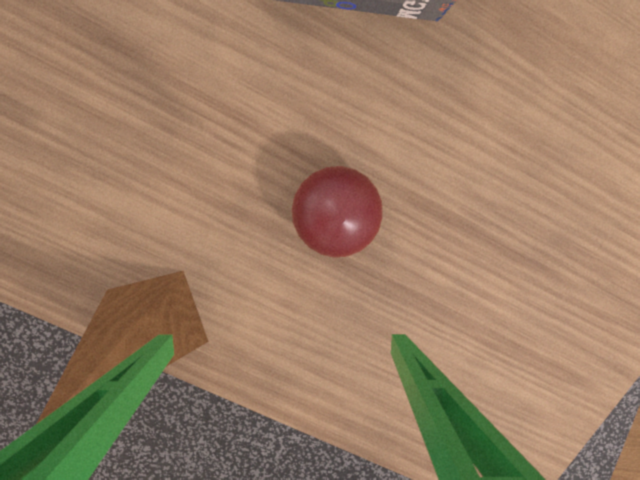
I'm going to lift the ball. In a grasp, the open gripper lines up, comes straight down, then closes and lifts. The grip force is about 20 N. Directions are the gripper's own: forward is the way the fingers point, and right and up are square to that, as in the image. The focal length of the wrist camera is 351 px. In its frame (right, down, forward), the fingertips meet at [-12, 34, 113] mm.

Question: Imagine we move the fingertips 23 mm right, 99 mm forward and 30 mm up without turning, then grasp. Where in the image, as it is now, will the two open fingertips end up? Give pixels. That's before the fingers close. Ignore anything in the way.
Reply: [276, 211] and [396, 211]

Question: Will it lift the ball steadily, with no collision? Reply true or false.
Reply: true

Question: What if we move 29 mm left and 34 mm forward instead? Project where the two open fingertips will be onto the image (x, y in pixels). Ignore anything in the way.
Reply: [134, 303] and [304, 303]

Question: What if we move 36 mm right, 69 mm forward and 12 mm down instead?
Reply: [296, 297] and [429, 297]

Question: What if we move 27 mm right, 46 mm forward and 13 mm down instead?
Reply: [273, 320] and [425, 319]

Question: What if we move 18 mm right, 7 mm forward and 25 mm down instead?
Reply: [236, 399] and [432, 398]

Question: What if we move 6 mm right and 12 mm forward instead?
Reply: [204, 327] and [401, 327]

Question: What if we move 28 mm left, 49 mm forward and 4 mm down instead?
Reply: [153, 297] and [306, 297]

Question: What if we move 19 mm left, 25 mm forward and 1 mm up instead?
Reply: [150, 310] and [330, 309]

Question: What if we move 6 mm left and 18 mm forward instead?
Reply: [176, 319] and [365, 319]
